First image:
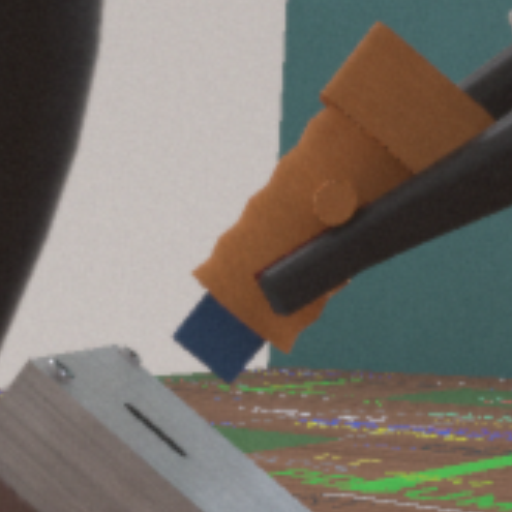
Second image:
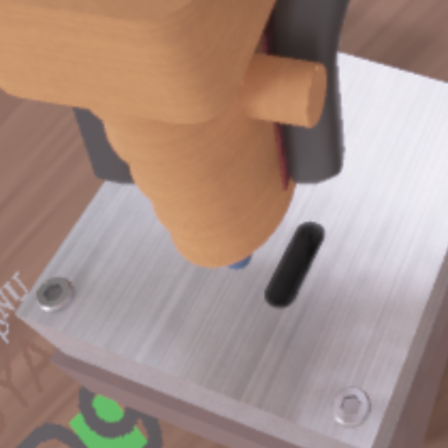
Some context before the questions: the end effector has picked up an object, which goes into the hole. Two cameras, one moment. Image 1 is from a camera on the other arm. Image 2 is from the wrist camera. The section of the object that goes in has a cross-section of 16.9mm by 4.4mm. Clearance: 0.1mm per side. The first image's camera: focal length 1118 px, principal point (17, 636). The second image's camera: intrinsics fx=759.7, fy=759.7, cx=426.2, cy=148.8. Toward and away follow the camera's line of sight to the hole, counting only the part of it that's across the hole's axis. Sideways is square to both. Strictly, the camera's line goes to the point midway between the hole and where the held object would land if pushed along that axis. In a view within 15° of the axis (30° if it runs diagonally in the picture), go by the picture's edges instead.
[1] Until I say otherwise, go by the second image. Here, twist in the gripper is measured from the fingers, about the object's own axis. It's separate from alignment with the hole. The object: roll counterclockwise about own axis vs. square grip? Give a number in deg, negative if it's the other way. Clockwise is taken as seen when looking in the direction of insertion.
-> -11
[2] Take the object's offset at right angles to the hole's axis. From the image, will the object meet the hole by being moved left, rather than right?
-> No
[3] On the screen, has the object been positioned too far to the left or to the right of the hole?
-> It has been positioned too far to the left.
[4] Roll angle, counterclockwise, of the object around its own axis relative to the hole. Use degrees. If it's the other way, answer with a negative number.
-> 9
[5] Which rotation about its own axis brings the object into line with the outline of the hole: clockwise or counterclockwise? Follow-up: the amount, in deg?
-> 9° clockwise
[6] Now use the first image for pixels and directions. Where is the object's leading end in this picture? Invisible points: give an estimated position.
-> (200, 360)
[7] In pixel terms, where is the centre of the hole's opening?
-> (155, 430)
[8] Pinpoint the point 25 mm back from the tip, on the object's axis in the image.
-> (278, 266)
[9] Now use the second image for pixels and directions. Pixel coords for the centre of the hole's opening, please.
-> (295, 263)
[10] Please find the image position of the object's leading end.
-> (250, 226)
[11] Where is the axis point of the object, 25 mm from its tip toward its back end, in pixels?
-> (216, 145)
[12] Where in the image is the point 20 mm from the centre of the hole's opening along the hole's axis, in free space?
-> (278, 213)
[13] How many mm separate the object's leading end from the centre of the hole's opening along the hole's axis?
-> 17.0 mm
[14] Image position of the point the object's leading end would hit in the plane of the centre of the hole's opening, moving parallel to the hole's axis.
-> (267, 267)
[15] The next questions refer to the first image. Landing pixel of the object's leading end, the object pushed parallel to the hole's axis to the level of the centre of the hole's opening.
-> (152, 420)
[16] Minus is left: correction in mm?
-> 2.0 mm
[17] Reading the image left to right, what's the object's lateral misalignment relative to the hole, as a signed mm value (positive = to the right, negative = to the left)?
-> -2.0 mm
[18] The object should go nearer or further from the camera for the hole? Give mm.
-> Nearer, 4.9 mm.
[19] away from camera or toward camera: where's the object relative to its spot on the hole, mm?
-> away from camera, 4.9 mm
